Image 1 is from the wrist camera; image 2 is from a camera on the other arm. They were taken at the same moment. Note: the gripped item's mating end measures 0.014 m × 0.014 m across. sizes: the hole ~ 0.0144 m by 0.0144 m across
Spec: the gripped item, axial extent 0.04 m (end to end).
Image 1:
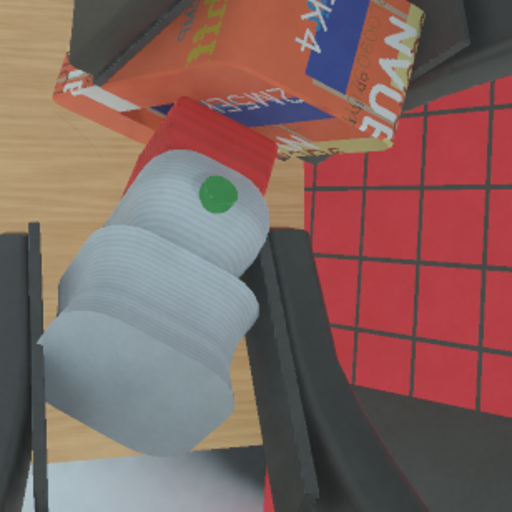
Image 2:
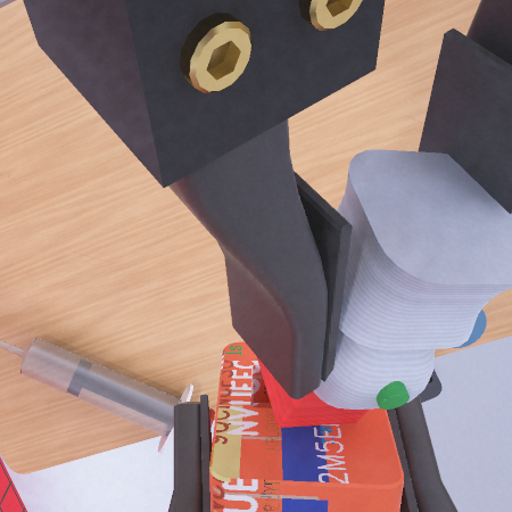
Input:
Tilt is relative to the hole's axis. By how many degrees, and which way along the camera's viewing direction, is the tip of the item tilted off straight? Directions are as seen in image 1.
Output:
32° away from the camera

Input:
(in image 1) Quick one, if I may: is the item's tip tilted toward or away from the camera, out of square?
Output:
Away

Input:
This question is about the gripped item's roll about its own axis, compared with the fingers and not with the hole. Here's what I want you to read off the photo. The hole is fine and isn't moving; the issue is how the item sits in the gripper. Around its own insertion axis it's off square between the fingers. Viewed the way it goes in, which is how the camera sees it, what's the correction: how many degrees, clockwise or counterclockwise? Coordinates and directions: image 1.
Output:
22 degrees counterclockwise

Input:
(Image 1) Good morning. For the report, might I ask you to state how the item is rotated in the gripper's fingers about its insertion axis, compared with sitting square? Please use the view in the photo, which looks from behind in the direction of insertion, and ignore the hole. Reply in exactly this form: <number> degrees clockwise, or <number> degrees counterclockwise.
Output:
22 degrees clockwise

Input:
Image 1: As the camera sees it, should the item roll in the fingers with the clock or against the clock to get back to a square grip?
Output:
against the clock

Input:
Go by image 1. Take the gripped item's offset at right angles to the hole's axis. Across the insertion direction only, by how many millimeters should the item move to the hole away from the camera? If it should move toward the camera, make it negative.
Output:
+7.4 mm

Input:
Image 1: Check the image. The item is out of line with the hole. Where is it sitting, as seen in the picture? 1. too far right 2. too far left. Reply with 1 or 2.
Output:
1

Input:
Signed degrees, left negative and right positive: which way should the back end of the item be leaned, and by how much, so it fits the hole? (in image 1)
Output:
+3°

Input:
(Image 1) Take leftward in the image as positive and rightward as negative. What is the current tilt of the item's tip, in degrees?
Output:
-3°

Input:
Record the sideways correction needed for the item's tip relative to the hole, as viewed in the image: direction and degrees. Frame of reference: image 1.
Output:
Left, 3°

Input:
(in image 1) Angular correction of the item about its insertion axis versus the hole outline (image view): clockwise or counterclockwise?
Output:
clockwise

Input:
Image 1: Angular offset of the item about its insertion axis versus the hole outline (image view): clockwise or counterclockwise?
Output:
counterclockwise

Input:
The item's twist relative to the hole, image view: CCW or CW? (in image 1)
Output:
CCW
